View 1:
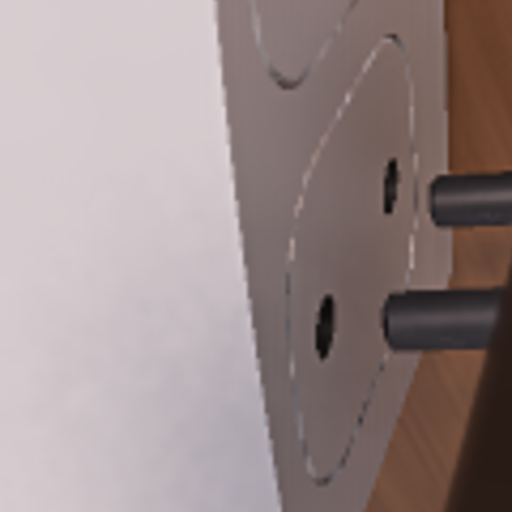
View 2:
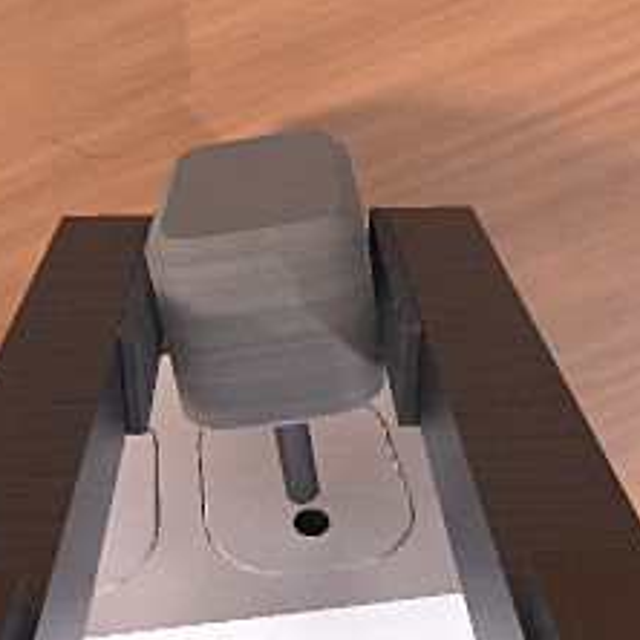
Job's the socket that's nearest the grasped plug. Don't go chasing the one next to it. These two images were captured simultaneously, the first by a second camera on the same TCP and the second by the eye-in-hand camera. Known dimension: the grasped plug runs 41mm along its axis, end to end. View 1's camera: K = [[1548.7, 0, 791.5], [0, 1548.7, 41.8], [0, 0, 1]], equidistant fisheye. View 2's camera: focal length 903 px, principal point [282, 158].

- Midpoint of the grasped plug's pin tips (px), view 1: [411, 258]
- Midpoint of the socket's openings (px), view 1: [360, 252]
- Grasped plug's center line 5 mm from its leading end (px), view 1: [475, 255]
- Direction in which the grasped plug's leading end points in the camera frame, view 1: [-1.00, 0.07, -0.01]
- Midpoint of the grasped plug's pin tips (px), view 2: [300, 447]
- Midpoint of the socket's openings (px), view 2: [300, 470]
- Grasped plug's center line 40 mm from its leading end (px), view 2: [252, 182]
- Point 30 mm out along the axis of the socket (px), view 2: [300, 287]
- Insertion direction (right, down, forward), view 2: [0.01, 0.91, 0.41]
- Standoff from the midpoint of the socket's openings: 4.2 mm
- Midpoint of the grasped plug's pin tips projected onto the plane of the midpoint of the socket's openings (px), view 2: [300, 470]
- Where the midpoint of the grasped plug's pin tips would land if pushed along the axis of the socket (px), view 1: [360, 252]
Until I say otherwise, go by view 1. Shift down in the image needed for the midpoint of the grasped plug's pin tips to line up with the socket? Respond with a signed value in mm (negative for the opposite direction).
0.0
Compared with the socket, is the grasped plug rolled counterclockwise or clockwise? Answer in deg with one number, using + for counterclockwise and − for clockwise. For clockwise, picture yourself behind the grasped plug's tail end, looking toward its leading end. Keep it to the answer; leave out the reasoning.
-6
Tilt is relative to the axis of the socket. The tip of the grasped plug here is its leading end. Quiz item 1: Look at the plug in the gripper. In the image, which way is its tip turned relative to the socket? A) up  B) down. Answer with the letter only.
B
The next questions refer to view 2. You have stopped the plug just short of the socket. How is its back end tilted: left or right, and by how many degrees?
Left, 8°
